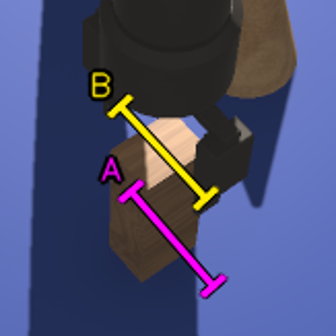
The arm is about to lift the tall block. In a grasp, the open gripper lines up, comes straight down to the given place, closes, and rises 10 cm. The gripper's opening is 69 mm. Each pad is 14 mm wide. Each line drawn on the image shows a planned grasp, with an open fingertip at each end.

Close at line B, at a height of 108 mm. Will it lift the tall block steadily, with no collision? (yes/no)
no
